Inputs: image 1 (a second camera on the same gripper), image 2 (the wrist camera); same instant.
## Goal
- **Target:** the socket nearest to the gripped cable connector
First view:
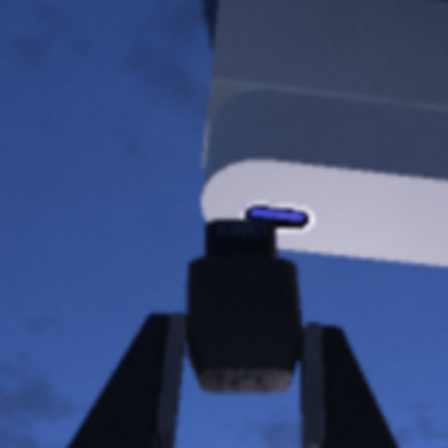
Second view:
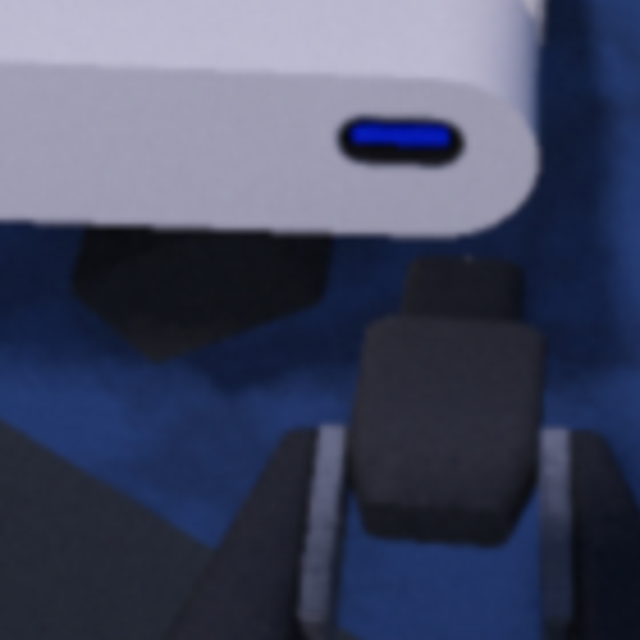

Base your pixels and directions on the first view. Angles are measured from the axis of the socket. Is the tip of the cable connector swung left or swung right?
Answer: It's swung left.
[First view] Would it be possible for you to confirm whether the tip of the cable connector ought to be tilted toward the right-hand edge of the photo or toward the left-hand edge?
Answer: It ought to be tilted toward the right-hand edge.
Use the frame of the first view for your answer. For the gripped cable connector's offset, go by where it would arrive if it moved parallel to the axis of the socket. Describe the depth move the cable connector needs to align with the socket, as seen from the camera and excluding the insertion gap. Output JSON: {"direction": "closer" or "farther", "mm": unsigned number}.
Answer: {"direction": "farther", "mm": 8}
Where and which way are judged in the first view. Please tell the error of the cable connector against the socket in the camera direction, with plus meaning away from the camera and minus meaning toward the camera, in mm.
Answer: -8 mm
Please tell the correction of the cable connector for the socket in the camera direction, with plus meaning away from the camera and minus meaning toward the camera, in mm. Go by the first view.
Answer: +8 mm
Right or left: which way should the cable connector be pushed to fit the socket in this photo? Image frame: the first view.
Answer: It should be pushed to the right.
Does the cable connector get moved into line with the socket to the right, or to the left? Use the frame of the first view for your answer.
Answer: right
